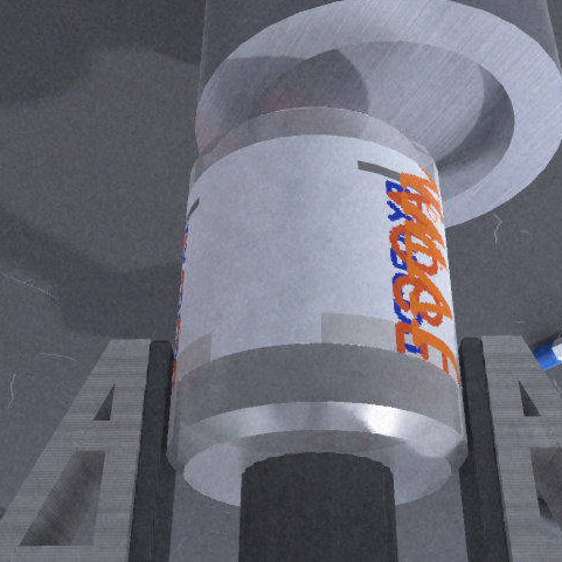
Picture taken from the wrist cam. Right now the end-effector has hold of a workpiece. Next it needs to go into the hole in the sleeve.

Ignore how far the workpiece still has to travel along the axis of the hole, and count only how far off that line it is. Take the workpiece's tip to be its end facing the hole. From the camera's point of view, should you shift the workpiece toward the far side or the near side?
The far side

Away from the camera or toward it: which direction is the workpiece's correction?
Away from the camera.

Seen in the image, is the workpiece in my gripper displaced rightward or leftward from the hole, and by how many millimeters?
Leftward, 9 mm

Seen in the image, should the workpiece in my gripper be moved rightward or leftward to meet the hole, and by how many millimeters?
Rightward, 9 mm
